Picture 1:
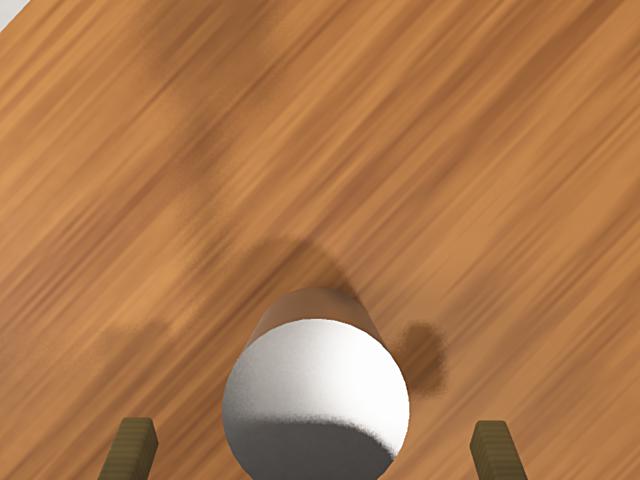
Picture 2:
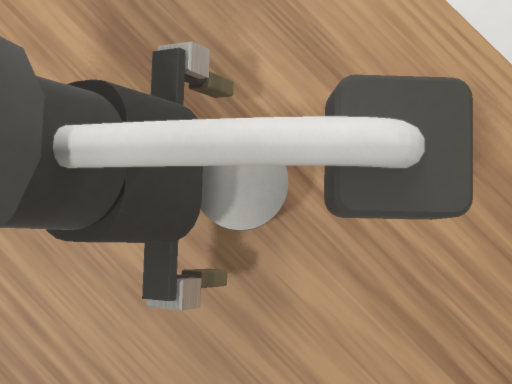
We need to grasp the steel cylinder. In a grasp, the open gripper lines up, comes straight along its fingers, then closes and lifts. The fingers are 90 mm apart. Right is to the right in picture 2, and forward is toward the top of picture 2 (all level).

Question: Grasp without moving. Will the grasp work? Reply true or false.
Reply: true
